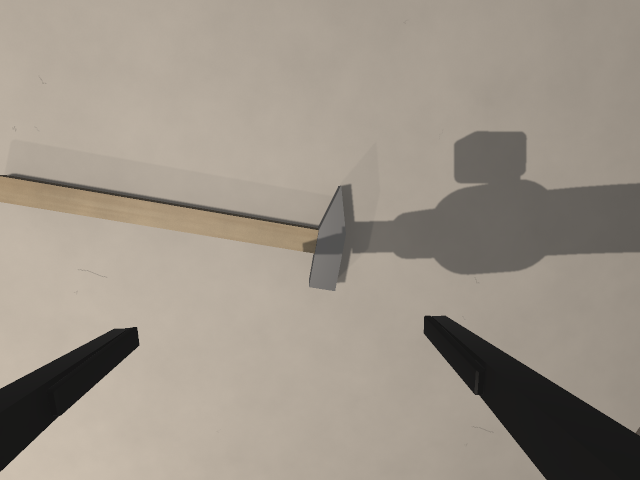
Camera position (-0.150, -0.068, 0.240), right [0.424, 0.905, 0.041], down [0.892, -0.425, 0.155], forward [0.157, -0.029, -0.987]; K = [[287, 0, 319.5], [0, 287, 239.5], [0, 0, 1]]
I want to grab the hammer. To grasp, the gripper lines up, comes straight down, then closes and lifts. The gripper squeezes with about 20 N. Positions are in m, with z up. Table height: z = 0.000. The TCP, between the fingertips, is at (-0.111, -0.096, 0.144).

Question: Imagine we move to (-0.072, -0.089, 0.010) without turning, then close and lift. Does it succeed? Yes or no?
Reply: No

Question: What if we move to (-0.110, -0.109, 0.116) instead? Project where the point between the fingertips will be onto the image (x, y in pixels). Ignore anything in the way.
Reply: (265, 313)

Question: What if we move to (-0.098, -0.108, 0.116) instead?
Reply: (277, 335)
